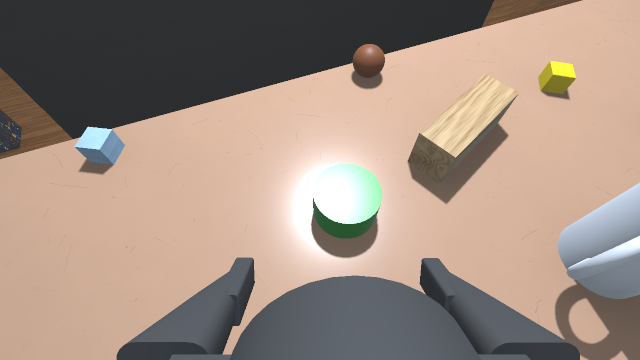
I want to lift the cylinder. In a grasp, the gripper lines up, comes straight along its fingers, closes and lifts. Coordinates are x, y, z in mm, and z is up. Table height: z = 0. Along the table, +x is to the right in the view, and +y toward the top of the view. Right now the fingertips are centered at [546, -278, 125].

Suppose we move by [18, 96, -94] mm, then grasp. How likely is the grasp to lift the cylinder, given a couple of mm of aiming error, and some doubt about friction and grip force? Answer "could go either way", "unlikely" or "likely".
likely
